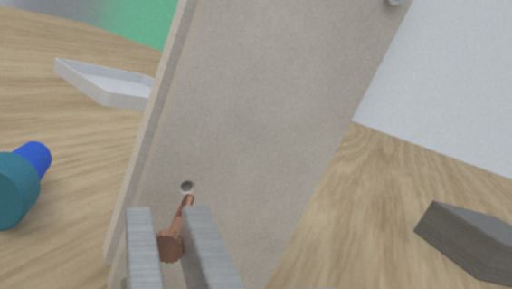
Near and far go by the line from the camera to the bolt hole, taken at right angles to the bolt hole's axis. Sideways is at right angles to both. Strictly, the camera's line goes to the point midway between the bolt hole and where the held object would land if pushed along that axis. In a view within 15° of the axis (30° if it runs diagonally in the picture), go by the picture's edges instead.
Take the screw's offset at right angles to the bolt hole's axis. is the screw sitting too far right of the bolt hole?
no

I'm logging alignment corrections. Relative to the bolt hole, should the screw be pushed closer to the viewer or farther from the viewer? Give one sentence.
It should be pushed closer to the viewer.

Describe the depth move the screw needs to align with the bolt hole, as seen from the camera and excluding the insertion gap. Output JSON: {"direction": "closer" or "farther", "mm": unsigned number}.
{"direction": "closer", "mm": 1}

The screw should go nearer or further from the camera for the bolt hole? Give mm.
Nearer, 1 mm.

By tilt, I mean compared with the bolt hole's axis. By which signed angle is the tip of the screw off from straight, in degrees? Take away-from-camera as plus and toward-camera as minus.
+11°

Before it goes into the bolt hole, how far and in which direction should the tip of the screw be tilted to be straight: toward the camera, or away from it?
11° toward the camera

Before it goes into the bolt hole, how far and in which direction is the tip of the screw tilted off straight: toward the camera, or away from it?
11° away from the camera

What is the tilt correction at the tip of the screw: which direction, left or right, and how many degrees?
Left, 20°

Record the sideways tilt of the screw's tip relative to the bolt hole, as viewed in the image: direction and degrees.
Right, 20°

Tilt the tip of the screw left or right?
Left
